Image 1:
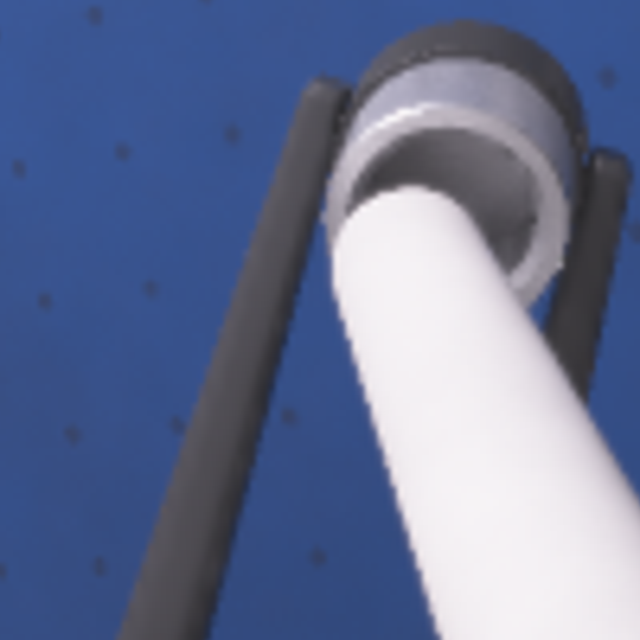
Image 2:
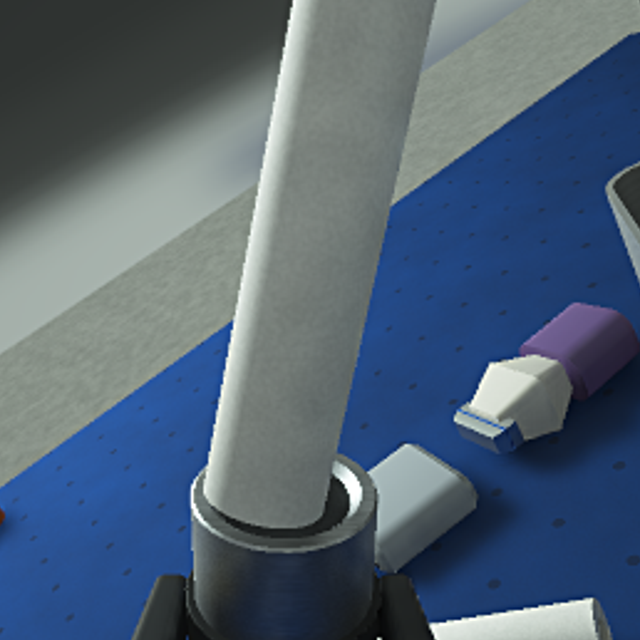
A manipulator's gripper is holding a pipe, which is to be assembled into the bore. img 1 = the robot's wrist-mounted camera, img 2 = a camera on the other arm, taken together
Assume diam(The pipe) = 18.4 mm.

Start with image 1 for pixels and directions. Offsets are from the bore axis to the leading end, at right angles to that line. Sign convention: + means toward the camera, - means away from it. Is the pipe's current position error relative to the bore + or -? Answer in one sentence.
The error is -.
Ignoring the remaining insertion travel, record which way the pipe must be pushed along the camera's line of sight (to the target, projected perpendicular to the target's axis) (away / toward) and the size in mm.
Toward, 5.4 mm
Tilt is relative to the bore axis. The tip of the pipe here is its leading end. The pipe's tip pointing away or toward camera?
away
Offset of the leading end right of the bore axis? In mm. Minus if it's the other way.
-3.2
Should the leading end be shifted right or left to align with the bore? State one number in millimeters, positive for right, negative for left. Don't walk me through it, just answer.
+3.2
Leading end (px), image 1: [409, 264]
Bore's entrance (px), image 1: [447, 222]
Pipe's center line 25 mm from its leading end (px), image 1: [436, 326]
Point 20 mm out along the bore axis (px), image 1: [432, 286]
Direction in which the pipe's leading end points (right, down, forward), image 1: [-0.24, -0.12, 0.96]
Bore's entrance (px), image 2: [284, 490]
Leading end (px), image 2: [263, 497]
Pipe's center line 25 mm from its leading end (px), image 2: [295, 340]
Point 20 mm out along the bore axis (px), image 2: [285, 376]
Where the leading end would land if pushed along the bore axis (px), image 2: [263, 510]
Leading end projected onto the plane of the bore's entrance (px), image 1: [411, 256]
